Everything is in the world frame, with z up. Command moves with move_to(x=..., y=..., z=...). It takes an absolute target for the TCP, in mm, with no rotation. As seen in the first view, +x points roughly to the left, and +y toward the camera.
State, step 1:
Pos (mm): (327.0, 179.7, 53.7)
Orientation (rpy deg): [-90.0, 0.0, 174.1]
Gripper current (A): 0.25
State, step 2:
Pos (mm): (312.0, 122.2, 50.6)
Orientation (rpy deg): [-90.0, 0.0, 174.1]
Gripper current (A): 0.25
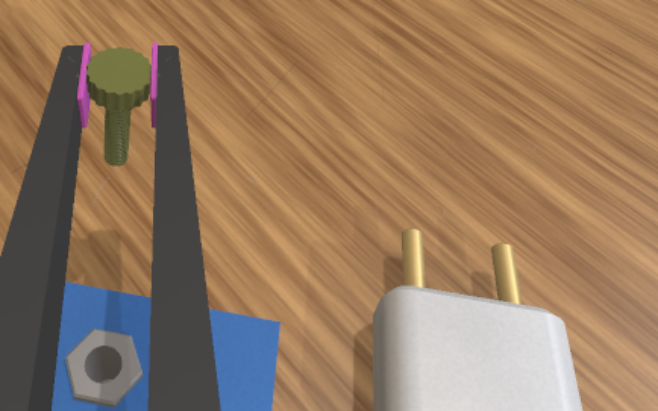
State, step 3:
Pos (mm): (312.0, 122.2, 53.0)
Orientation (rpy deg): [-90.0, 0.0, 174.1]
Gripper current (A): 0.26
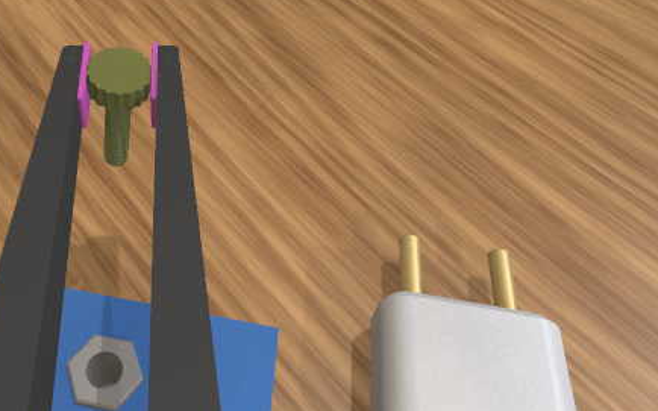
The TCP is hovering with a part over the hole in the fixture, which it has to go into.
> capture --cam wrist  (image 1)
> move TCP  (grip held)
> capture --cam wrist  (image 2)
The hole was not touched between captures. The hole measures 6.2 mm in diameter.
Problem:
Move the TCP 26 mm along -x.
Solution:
move_to(x=286.0, y=122.2, z=53.0)

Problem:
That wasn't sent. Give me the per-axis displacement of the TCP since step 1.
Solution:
(-15.0, -57.5, -0.7)
